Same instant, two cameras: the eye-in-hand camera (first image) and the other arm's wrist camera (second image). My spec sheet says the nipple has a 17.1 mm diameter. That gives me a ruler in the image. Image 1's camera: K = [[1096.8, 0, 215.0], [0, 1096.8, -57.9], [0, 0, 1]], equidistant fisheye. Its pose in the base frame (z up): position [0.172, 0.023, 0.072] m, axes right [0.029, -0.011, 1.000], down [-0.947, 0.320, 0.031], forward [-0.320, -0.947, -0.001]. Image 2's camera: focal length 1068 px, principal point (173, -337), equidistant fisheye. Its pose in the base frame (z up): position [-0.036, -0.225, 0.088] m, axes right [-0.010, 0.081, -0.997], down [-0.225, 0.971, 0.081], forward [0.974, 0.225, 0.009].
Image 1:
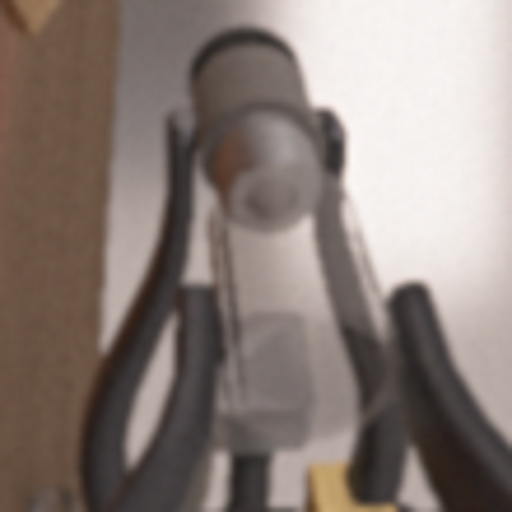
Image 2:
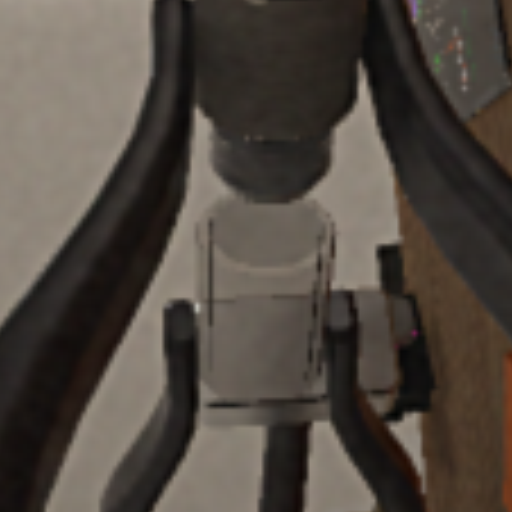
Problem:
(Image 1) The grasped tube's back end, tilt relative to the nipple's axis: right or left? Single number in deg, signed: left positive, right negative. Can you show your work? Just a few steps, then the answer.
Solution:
Leading end at (282, 224)
30 mm back along its center line: (310, 363)
If it were straight, that would be at (313, 361)
The difference has a component of 3.2 px left
At about 8.46 px/mm, that's 3.2 / 8.46 = 0.4 mm
Its back end leans asin(0.4 / 30) = 1° that way, so its leading end points right
So: 1
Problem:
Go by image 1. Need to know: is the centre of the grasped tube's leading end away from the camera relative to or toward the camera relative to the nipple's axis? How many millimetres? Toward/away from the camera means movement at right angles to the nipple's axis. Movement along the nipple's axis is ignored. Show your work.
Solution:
Image 1: leading end at (282, 224), nipple at (272, 199)
Image 2: leading end at (266, 228), nipple at (269, 173)
Let g be the gap along the axis, d the offset away from image 1's camera, and s the offset to the right in image 1
s ≈ 0.7 mm
In image 1 it looks 3.8 mm out along the axis: 0.54 g + 0.84 d = 3.8
In image 2 it looks 8.8 mm out along the axis: 0.76 g + 0.64 d - 0.07 s = 8.8
Solving: g = 17.1 mm, d = -6.5 mm
So: Toward, 6.5 mm
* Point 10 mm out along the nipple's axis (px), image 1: (279, 234)
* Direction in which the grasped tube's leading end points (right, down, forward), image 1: [-0.06, -0.33, 0.94]
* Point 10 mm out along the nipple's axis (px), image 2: (266, 224)
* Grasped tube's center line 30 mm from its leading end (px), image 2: (259, 351)
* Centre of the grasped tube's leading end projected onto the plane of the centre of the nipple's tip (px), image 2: (271, 144)
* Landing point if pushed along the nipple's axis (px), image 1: (268, 163)
